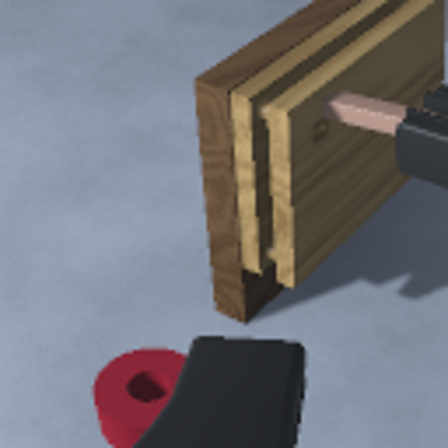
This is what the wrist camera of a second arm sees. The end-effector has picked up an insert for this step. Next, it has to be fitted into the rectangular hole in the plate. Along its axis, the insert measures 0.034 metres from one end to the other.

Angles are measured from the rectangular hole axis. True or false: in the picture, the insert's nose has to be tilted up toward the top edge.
True
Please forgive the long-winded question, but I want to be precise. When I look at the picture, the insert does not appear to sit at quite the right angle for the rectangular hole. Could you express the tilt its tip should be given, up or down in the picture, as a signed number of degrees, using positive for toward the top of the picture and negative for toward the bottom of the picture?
+4.0°
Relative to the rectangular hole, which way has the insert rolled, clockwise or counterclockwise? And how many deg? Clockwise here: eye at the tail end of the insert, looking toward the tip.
Hard to tell from this view: probably between 37.0° clockwise and 24.0° counterclockwise. I'd look again from closer, or from another side.
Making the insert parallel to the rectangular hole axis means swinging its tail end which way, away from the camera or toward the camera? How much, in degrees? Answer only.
away, 3.4°
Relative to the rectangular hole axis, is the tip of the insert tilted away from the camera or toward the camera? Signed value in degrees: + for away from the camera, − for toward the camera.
+3.4
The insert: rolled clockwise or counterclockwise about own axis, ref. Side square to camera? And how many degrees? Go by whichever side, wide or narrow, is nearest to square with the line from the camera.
Can't tell exactly from this view: probably between 16.0° clockwise and 44.0° counterclockwise. A closer look or another angle would help.
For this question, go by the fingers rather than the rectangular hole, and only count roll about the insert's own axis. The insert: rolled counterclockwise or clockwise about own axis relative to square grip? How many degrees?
Can't tell exactly from this view: somewhere between 15.0° clockwise and 45.0° counterclockwise. I'd look again from closer, or from another side.
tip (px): (328, 103)
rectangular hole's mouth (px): (322, 129)
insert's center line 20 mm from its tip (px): (394, 119)
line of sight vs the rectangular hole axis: 61.5°
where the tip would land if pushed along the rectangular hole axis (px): (327, 103)
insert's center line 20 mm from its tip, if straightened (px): (394, 125)
